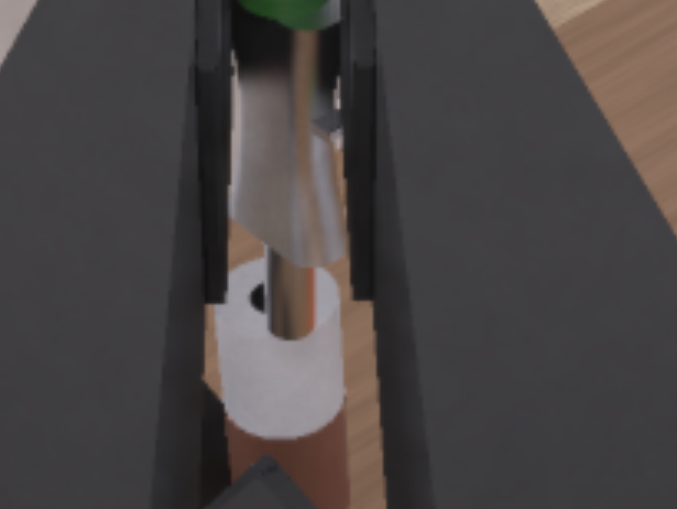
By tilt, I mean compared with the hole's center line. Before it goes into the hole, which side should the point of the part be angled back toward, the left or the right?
It should be angled back toward the right.

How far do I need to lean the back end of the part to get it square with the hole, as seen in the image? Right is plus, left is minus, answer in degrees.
-2°

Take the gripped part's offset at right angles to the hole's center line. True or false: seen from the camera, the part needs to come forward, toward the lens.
False

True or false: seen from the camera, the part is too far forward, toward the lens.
True

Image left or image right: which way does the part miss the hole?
Image right

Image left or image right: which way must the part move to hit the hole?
Image left

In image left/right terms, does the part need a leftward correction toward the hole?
Yes

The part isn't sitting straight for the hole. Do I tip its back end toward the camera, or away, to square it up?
Away
